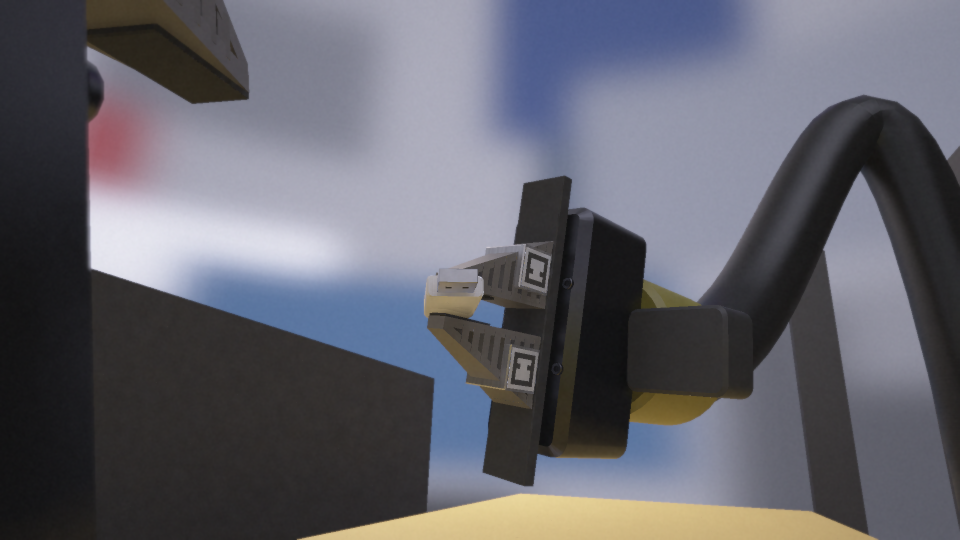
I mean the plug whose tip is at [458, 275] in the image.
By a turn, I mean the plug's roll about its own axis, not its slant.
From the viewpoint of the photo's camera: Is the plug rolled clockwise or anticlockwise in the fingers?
anticlockwise
